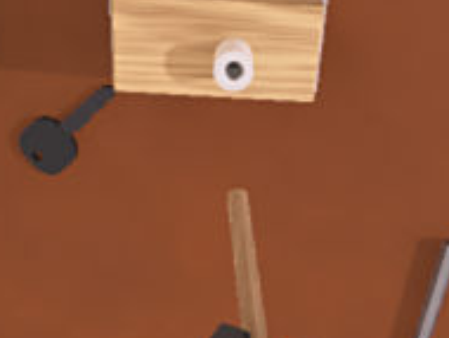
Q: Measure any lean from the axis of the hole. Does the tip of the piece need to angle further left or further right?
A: Further right
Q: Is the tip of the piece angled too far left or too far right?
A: Too far left
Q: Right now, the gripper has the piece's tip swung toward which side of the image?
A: Left
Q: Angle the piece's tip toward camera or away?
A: away
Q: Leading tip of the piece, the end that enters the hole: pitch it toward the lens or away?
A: Away
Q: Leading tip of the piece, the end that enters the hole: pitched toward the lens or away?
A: Toward the lens
